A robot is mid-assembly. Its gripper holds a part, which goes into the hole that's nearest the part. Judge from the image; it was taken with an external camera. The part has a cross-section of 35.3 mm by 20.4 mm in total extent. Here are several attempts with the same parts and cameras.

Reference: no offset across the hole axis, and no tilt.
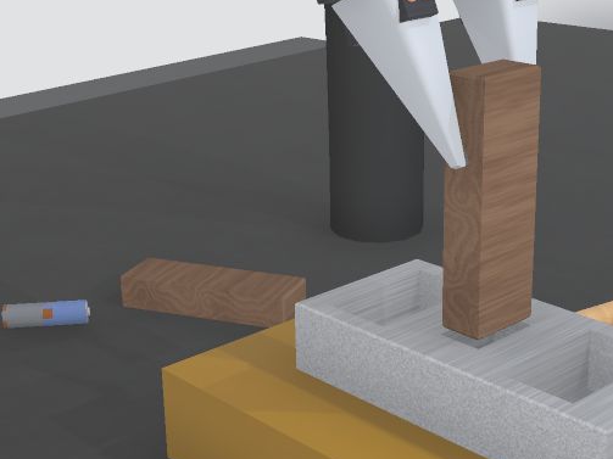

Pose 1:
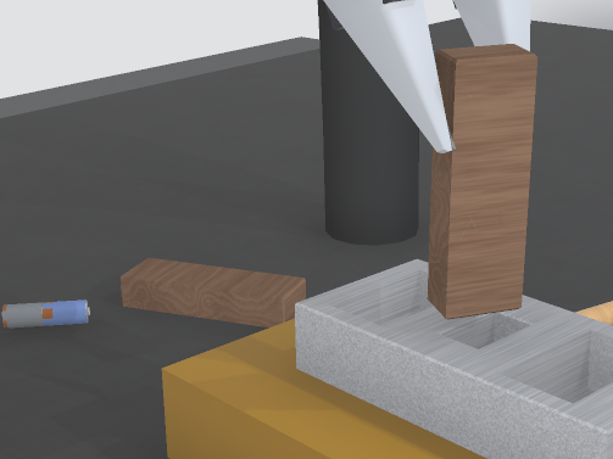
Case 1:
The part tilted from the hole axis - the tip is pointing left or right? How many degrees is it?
Left, 1 degree
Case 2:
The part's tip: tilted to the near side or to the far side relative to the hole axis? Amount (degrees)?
Far side, 3 degrees
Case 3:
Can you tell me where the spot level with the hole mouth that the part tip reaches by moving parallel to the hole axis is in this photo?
(473, 327)
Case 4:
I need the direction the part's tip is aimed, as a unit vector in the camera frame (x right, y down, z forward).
[0.00, 0.93, 0.37]

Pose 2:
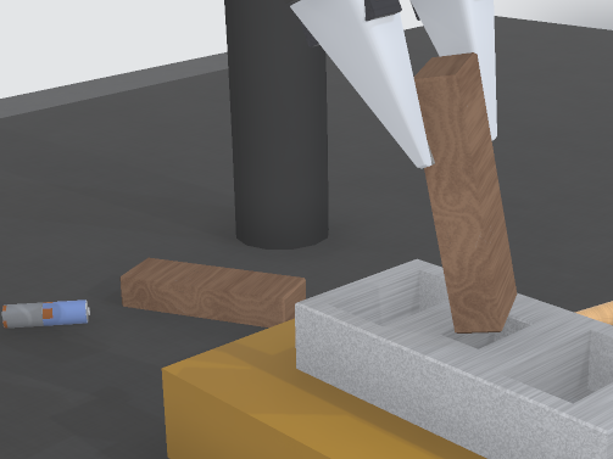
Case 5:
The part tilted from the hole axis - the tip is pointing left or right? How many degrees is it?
Right, 10 degrees
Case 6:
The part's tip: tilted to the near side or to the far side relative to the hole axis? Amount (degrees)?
Far side, 2 degrees
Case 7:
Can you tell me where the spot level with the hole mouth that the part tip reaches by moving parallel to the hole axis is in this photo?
(486, 328)
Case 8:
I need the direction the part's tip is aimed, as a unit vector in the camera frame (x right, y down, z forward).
[0.20, 0.92, 0.34]

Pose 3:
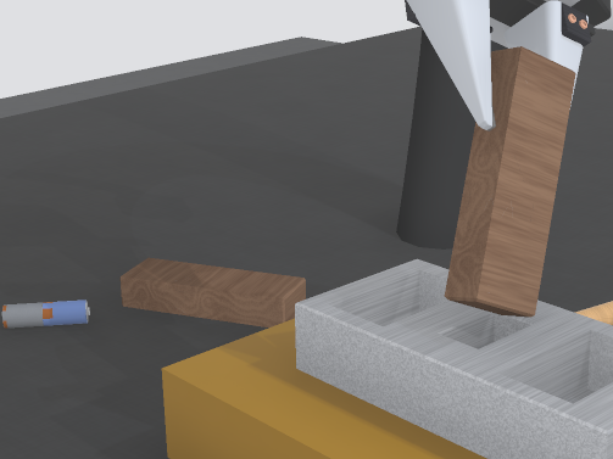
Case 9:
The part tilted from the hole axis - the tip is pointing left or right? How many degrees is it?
Left, 8 degrees
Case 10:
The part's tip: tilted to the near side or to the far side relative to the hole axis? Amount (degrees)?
Near side, 29 degrees
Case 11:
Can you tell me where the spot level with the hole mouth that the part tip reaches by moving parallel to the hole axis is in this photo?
(488, 330)
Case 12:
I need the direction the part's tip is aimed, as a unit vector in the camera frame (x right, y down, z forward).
[-0.19, 0.97, -0.15]

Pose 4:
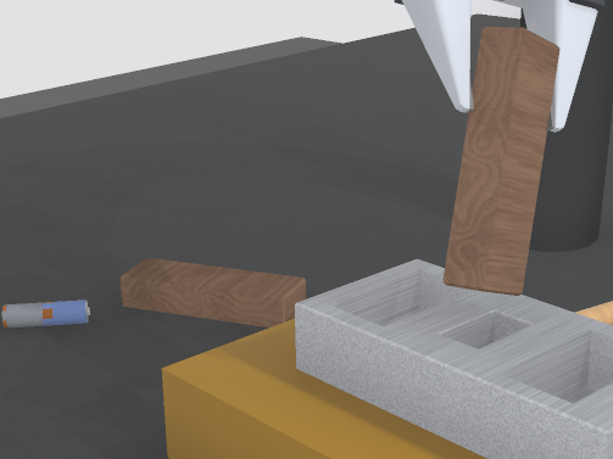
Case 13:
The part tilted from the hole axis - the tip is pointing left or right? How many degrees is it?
Left, 7 degrees
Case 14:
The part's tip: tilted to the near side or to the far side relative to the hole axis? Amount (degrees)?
Near side, 21 degrees
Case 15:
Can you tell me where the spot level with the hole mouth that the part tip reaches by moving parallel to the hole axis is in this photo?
(481, 324)
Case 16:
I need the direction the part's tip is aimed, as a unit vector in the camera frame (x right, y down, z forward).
[-0.16, 0.99, -0.02]

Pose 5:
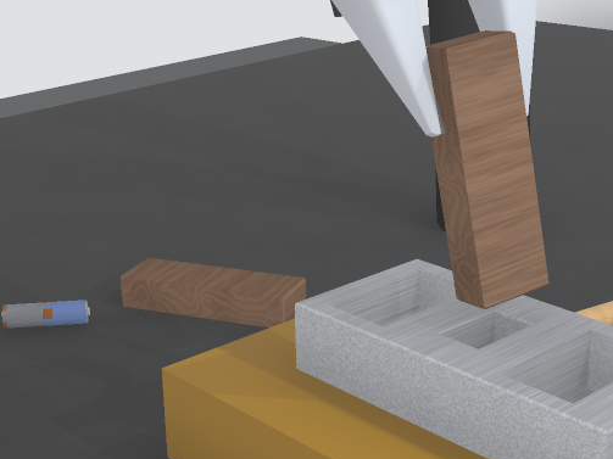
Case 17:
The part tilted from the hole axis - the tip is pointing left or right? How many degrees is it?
Right, 9 degrees
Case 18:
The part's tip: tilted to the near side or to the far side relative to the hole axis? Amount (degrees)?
Near side, 2 degrees
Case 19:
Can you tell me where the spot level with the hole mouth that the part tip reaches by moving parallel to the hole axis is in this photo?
(502, 321)
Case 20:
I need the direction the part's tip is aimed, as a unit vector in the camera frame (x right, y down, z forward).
[0.17, 0.95, 0.27]

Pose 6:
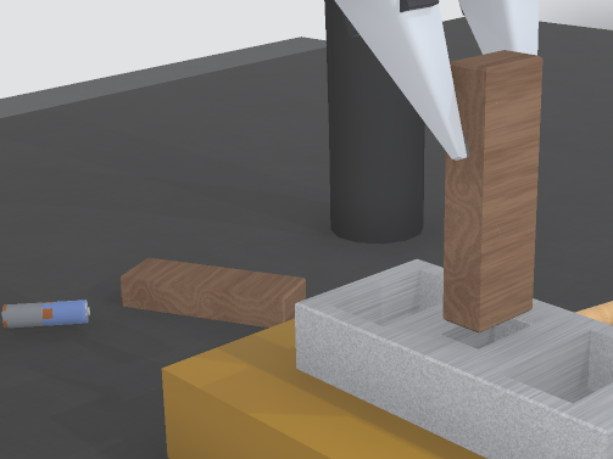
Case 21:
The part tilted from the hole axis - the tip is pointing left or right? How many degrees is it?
0 degrees
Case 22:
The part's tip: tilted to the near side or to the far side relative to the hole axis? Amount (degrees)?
0 degrees
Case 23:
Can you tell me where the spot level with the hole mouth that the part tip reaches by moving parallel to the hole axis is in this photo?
(487, 330)
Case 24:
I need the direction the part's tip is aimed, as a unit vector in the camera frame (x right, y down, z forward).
[0.02, 0.94, 0.33]

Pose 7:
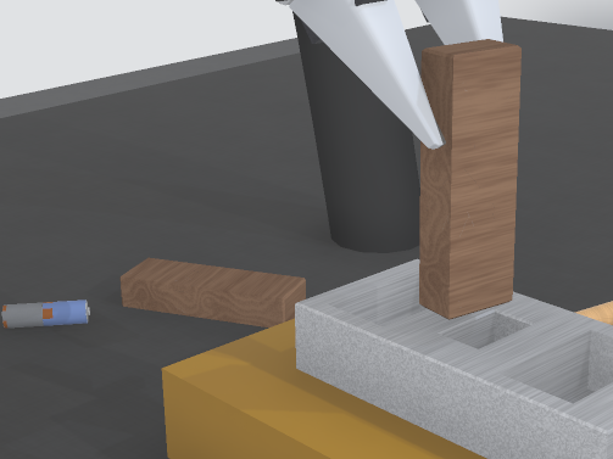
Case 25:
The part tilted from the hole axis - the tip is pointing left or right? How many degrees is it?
0 degrees
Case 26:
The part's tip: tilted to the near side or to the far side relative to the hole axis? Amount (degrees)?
0 degrees
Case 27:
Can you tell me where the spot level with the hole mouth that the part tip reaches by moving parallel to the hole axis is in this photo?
(465, 328)
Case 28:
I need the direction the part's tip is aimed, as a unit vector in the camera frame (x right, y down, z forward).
[0.02, 0.94, 0.33]
